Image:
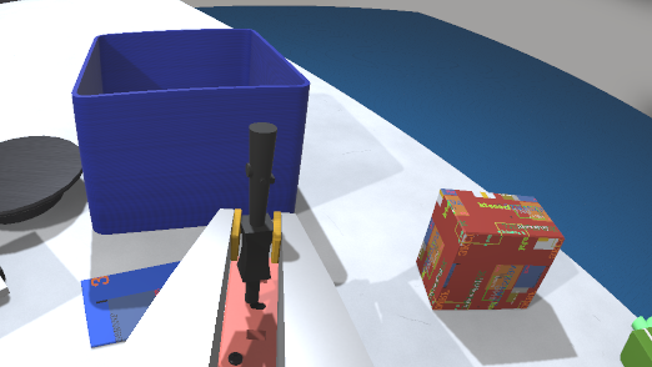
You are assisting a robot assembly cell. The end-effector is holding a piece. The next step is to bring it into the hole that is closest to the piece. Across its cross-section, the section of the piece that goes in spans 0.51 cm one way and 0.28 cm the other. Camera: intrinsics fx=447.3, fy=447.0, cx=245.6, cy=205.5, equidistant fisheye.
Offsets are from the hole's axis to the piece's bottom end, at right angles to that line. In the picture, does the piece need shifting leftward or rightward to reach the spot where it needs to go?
It needs shifting rightward.
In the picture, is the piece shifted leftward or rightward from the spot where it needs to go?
It's shifted leftward.
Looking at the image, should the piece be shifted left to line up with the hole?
No
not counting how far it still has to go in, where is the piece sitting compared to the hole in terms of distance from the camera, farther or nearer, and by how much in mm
farther, 1.5 mm
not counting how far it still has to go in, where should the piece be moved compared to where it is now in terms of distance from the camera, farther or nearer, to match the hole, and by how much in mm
nearer, 1.5 mm
